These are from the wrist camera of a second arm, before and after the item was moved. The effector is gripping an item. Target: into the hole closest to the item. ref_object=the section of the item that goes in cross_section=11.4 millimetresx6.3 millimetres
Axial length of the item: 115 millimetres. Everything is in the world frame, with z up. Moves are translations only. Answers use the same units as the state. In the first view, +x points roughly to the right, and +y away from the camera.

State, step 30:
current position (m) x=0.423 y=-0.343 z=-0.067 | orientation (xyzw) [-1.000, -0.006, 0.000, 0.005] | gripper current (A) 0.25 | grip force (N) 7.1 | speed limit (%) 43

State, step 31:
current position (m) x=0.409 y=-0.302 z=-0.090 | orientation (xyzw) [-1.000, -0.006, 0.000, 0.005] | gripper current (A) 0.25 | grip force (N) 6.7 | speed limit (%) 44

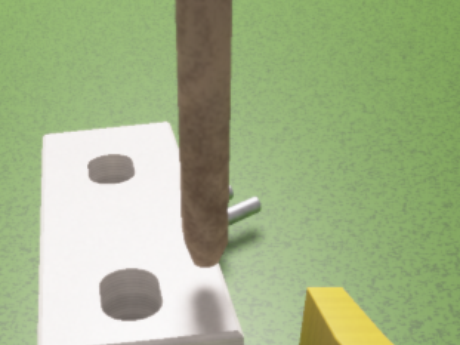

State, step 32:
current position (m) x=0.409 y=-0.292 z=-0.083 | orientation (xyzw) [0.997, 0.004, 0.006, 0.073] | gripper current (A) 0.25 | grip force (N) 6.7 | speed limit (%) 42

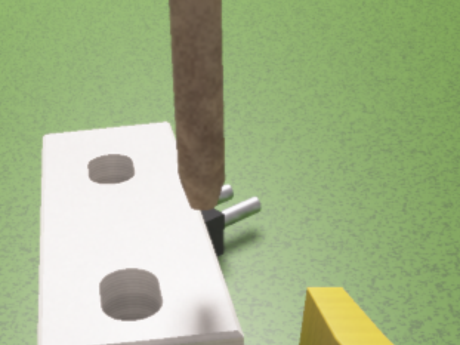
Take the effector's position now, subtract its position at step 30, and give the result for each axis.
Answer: x=-0.014 y=0.051 z=-0.016
